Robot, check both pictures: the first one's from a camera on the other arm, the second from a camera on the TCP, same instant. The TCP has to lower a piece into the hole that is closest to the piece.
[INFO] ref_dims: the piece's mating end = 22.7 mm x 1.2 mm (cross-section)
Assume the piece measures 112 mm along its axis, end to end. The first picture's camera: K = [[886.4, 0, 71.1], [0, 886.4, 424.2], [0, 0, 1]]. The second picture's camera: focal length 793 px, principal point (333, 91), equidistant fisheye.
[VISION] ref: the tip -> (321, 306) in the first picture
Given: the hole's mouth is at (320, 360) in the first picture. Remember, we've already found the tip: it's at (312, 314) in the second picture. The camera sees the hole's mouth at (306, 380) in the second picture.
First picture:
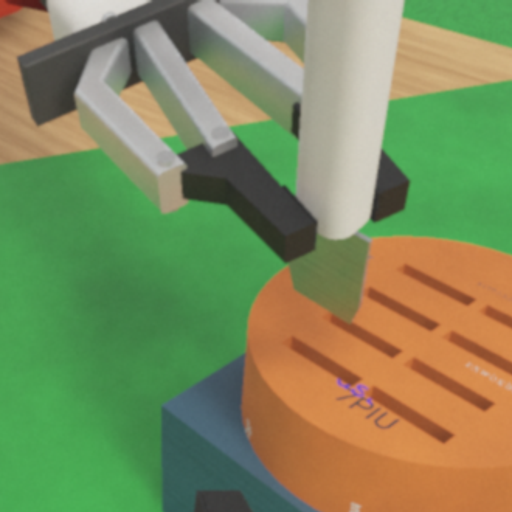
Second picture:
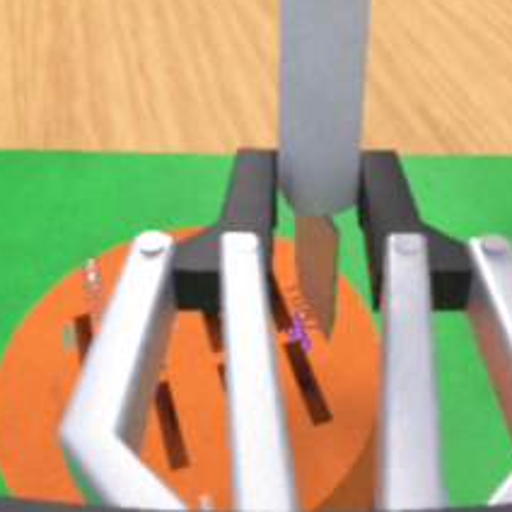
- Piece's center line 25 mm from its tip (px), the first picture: (329, 240)
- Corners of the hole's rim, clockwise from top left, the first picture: (280, 342), (292, 335), (363, 378), (351, 387)
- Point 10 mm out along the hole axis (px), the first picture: (325, 333)
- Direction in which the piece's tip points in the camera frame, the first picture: [0.16, 0.54, 0.83]
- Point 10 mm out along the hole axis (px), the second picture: (300, 359)
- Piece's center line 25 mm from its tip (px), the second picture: (315, 228)
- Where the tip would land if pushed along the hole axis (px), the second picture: (325, 369)
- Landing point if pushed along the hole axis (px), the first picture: (311, 371)
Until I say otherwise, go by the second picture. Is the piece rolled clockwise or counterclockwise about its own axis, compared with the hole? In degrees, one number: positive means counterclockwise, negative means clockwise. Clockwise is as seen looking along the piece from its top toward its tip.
2.9
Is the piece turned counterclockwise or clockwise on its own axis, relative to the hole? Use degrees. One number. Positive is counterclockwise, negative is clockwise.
2.9
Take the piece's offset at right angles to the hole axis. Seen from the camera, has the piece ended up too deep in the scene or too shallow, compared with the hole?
Too deep
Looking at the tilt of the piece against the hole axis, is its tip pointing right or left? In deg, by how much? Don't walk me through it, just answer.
10.7° left
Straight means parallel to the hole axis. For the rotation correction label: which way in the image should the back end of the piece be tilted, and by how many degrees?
Left, 10.7°
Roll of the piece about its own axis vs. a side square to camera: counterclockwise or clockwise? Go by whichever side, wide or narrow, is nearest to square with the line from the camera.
Counterclockwise
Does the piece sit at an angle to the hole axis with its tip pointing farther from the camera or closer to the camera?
Closer
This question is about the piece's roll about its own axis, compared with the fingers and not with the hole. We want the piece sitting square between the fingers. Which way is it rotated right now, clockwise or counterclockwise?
Right now it's rotated counterclockwise, by 18.8°.
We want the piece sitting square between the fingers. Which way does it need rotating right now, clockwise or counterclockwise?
It needs rotating clockwise, by 18.8°.
